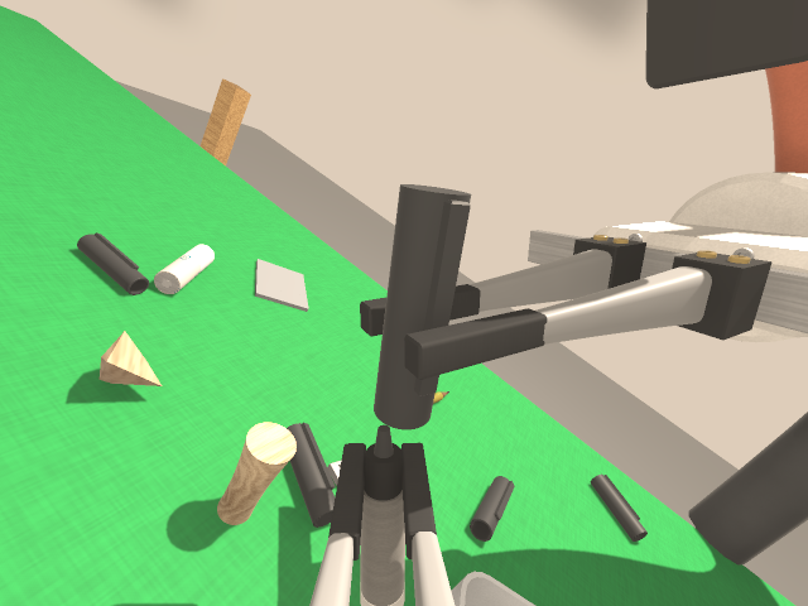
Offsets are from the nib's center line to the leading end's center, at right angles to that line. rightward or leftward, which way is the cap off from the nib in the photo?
rightward
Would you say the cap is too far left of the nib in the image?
No
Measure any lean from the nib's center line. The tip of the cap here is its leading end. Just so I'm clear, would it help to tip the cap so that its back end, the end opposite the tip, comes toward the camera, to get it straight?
No
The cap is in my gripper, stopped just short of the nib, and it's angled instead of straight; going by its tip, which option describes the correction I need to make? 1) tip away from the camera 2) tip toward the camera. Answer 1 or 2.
2
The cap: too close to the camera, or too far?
Too close
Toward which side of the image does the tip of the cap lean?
Left
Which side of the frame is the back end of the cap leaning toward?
Right
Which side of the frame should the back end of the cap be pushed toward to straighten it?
Left
